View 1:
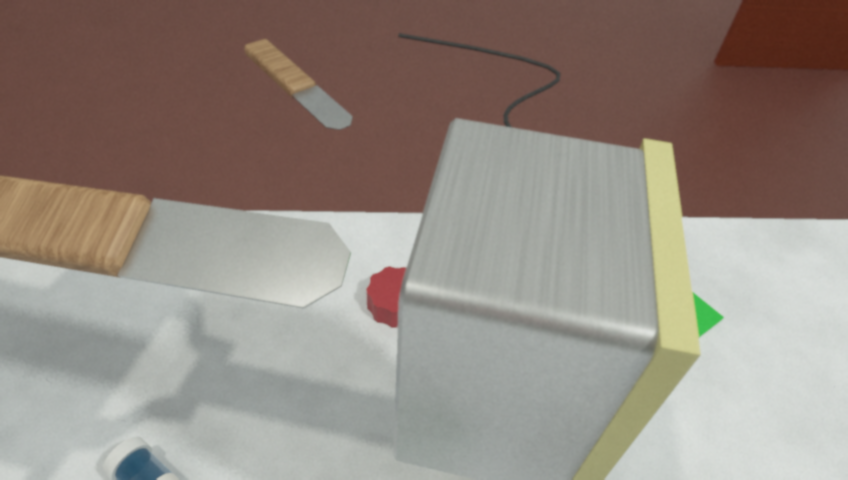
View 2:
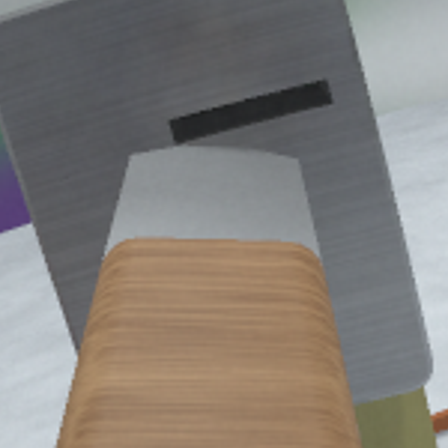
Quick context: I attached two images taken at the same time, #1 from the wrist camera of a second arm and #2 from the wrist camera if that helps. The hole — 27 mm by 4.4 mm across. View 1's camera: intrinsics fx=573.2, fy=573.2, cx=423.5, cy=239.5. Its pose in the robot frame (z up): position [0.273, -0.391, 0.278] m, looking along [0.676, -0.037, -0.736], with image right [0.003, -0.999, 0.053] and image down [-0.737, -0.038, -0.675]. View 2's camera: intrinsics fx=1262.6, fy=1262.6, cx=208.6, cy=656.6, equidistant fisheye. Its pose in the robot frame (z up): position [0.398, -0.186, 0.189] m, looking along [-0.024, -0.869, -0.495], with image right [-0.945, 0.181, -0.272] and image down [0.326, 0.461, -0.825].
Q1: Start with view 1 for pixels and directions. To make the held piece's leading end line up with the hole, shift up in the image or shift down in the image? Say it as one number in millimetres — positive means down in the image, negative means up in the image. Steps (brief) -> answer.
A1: Leading end at [346, 268], hole at [414, 298]
Gap along the axis ≈ 19.4 mm
Pushed straight in, it lands at [419, 283]
Its miss has a component of 16.2 px up in the image
Scale that way ≈ 4.02 px/mm
Offset = 16.2 / 4.02 = 4.0 mm
So: +4.0

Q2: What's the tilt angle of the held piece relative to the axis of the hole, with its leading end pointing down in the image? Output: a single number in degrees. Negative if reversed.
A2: -2

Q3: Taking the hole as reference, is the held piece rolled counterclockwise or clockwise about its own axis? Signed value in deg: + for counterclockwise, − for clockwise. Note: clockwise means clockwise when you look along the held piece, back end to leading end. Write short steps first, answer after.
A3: Across its leading end, its midline runs from [341, 285] to [351, 252]
Matched to the hole, that would run from [340, 283] to [352, 255]
So it's rolled about 17° clockwise
So: -17

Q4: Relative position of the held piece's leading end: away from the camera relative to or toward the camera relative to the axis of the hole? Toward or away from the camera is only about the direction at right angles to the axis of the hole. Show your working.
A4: Leading end at [346, 268], hole at [414, 298]
Gap along the axis ≈ 19.4 mm
Pushed straight in, it lands at [419, 283]
Its miss has a component of 2.1 px away from the camera
Scale that way ≈ 0.38 px/mm
Offset = 2.1 / 0.38 = 5.5 mm
So: Away

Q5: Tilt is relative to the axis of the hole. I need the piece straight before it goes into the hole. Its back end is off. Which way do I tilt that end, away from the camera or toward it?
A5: Toward the camera.

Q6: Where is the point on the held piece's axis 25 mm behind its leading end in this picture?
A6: [257, 255]

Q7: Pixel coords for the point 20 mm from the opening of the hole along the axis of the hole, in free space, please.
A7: [335, 283]

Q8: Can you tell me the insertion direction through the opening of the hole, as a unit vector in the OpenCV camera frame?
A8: [0.98, 0.19, -0.10]

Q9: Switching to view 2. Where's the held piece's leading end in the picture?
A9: [214, 148]

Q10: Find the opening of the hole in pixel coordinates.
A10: [250, 111]

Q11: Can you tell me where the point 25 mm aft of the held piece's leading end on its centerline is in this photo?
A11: [213, 192]

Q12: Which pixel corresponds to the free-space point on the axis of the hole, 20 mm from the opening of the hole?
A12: [253, 125]

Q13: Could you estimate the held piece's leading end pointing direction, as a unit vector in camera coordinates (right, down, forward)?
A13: [0.01, -0.60, 0.80]

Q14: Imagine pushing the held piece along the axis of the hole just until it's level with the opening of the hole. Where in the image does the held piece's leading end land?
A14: [215, 132]

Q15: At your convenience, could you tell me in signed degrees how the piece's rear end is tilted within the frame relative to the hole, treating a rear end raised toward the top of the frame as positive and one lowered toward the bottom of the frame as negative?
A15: -6°

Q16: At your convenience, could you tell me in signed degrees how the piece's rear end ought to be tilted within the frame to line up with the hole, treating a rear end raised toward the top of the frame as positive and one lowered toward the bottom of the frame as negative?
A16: +6°
